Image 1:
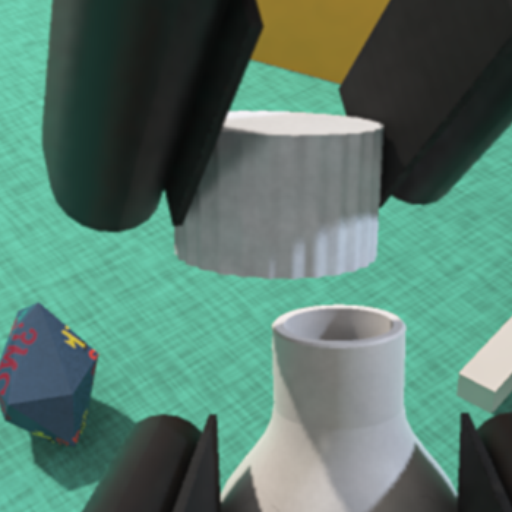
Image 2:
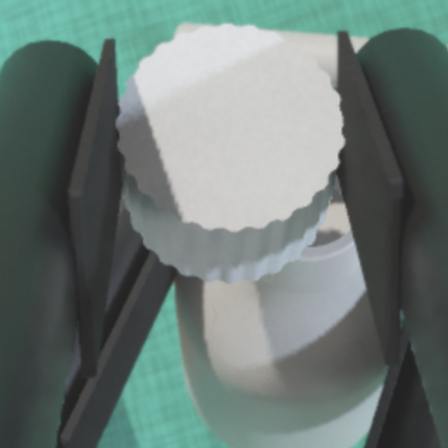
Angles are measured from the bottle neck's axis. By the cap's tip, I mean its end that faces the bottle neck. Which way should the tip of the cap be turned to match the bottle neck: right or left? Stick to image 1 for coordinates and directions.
Right

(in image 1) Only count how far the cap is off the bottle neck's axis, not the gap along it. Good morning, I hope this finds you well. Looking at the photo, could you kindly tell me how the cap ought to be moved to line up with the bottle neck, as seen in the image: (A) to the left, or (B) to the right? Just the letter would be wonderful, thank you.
B

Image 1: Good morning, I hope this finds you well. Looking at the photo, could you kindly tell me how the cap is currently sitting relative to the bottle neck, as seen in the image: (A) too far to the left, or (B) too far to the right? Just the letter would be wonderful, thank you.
A

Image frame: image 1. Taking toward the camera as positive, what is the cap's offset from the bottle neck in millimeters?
7.4 mm

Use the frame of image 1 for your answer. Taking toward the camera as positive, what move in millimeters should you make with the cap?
-7.4 mm

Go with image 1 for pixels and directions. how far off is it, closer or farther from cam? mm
closer, 7.4 mm
